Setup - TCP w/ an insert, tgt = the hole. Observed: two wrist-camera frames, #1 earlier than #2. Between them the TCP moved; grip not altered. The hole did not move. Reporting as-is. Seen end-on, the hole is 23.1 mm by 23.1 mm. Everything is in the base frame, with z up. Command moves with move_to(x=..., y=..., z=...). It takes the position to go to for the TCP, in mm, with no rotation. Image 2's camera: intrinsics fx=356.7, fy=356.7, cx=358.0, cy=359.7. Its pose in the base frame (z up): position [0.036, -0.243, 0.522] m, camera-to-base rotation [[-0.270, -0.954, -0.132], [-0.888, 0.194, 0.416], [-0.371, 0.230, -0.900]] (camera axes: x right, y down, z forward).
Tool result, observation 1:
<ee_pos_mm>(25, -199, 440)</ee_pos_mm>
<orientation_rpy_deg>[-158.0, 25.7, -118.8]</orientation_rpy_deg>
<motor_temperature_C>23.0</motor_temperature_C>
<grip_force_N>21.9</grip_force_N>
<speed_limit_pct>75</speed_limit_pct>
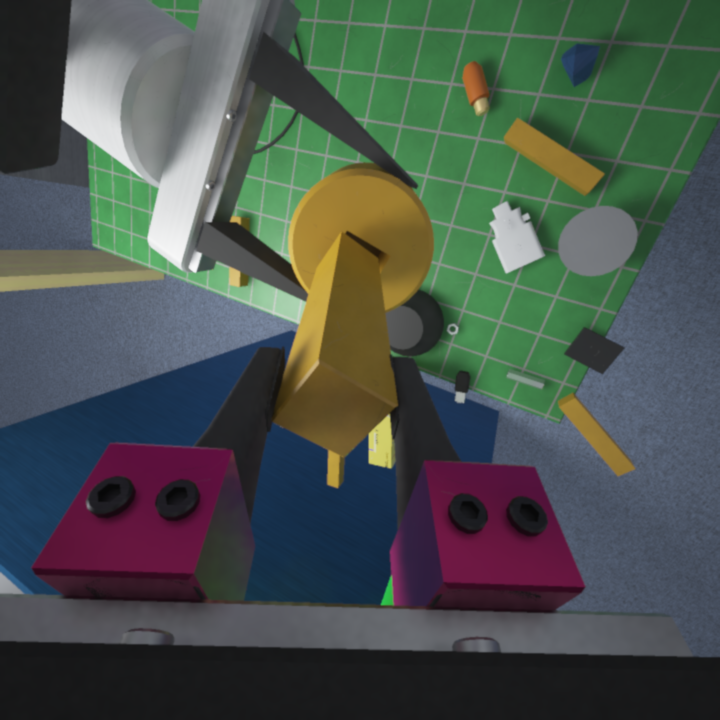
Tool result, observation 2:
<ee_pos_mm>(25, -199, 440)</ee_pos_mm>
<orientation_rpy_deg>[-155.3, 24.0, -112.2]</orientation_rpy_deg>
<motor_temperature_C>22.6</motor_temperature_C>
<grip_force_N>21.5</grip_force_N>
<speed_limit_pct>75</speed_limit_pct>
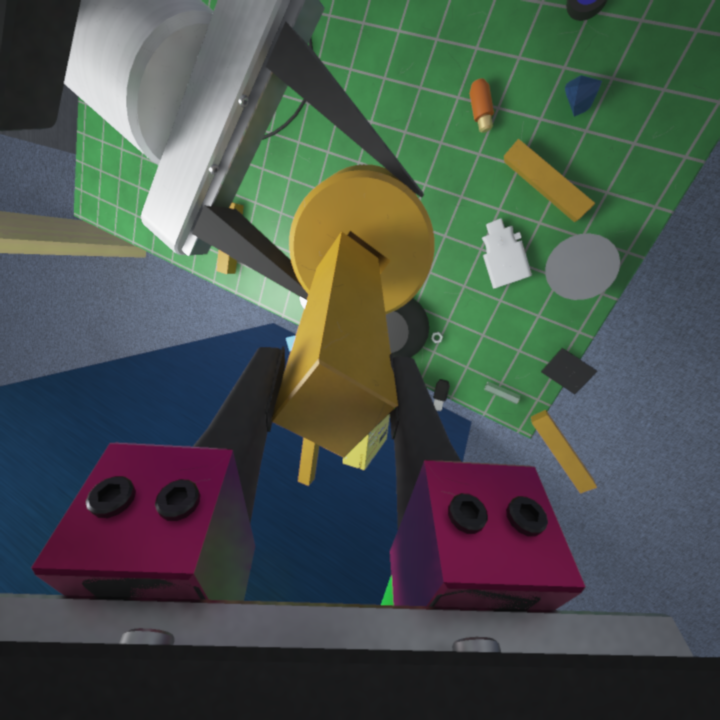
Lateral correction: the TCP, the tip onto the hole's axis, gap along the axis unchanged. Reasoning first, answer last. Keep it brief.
Now at (25, -199, 440)
Move by (-3, -3, -2)
x: 25 - 3 = 22
y: -199 - 3 = -202
z: 440 - 2 = 438
So: move_to(x=22, y=-202, z=438)
